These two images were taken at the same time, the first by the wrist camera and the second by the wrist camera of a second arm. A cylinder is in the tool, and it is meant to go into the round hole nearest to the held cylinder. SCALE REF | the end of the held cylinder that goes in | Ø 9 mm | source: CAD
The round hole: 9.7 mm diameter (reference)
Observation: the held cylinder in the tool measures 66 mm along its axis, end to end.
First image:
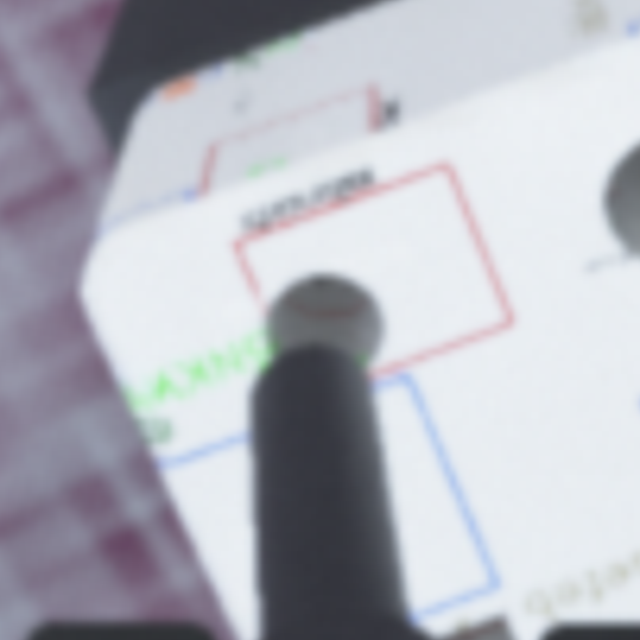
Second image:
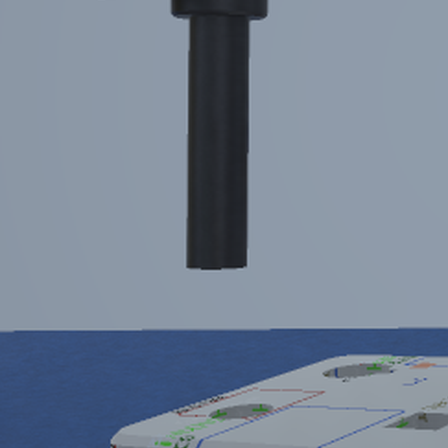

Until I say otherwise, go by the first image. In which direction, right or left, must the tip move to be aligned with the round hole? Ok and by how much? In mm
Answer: 0.6 mm right
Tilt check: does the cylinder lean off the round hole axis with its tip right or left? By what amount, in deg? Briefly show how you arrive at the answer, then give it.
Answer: Tip at x=312, y=403
20 mm back along its center line: x=327, y=550
If it were straight, that would be at x=301, y=544
The difference has a component of 26.1 px right
At about 16.37 px/mm, that's 26.1 / 16.37 = 1.6 mm
Its tail end leans asin(1.6 / 20) = 5° that way, so its tip points left
Answer: 5° left
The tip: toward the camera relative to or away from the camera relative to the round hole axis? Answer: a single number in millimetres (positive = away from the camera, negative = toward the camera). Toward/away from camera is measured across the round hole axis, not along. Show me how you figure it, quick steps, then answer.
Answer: The first image: tip at x=312, y=403, round hole at x=324, y=329
The second image: tip at x=216, y=266, round hole at x=241, y=411
Let g be the gap along the axis, d the offset away from the first image's camera, and s the offset to the right in the first image
s ≈ -0.6 mm
In the first image it looks 5.1 mm out along the axis: 0.4 g + 0.92 d = 5.1
In the second image it looks 21.9 mm out along the axis: 0.98 g - 0.18 d + 0.08 s = 21.9
Solving: g = 21.7 mm, d = -3.9 mm
Answer: -3.9
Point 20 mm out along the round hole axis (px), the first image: x=317, y=444
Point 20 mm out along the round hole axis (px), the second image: x=231, y=278
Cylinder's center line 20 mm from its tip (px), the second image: x=218, y=135
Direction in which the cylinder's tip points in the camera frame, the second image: [0.00, 1.00, -0.03]
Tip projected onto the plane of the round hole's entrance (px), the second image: x=227, y=408
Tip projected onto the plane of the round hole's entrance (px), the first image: x=320, y=282
